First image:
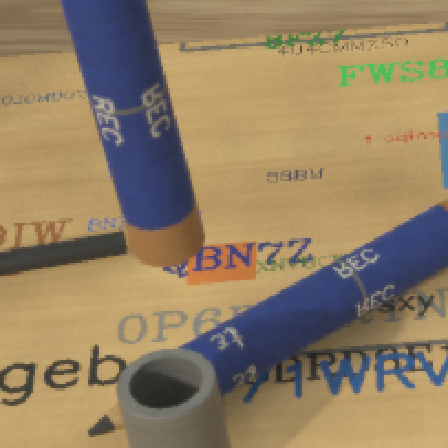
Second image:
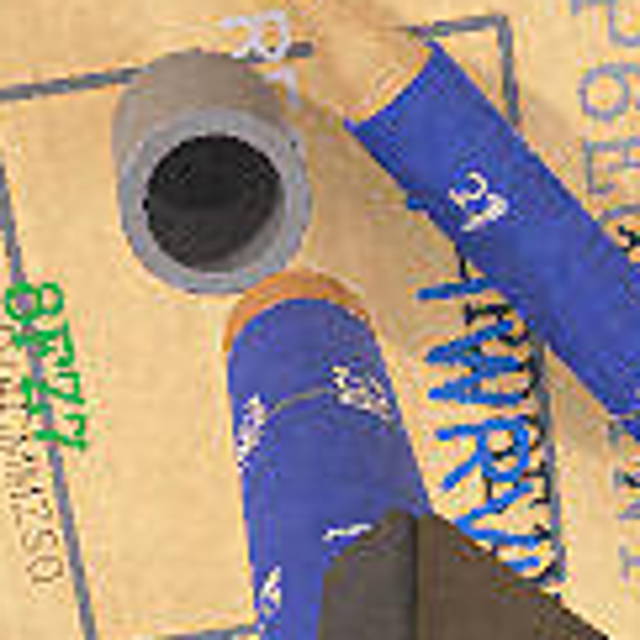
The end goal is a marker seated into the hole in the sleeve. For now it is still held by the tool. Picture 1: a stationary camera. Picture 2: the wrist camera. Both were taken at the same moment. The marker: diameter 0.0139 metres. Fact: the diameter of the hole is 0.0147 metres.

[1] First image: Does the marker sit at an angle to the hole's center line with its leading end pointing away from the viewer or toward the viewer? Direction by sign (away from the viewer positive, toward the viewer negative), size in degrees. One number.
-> 1
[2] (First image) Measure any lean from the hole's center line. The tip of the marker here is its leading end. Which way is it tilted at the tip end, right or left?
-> right
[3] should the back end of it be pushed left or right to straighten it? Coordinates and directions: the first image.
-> right
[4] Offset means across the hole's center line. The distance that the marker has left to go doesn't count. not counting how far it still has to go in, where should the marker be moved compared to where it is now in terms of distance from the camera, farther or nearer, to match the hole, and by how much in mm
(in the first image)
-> nearer, 4 mm
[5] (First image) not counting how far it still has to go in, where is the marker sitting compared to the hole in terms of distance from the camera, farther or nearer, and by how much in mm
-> farther, 4 mm
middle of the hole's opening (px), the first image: (165, 382)
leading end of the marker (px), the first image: (169, 245)
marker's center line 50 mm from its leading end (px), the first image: (113, 37)
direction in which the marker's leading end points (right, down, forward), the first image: [0.07, 0.71, 0.70]
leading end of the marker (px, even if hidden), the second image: (297, 341)
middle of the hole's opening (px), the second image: (215, 204)
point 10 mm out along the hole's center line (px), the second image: (221, 230)
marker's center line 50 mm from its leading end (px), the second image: (339, 525)
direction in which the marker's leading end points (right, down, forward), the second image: [-0.10, -0.40, 0.91]
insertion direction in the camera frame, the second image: [-0.13, -0.43, 0.89]
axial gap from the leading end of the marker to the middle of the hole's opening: 32 mm
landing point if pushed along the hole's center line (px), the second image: (270, 249)
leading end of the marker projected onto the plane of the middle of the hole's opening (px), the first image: (194, 362)
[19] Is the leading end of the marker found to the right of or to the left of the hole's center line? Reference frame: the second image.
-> right
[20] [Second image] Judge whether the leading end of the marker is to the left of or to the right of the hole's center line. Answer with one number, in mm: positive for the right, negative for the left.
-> 4
